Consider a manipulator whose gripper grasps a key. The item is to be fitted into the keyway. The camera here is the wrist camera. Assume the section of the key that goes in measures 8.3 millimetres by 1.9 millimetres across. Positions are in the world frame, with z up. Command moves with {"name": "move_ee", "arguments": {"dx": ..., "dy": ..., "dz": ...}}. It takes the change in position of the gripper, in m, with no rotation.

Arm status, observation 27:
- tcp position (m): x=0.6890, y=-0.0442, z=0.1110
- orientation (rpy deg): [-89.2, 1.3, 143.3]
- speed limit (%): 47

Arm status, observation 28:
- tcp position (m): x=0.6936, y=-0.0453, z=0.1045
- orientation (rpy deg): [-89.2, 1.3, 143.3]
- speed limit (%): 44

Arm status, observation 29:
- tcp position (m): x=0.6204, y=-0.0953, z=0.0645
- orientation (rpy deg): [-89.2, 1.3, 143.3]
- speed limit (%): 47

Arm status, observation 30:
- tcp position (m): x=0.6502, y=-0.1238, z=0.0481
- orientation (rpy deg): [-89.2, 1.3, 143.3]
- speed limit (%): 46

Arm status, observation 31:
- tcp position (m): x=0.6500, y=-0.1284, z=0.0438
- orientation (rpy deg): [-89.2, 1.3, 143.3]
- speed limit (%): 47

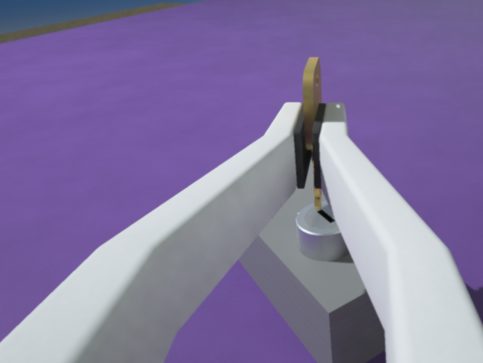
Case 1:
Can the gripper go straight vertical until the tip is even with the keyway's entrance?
{"name": "move_ee", "arguments": {"dx": 0.0000, "dy": 0.0000, "dz": -0.0013}}
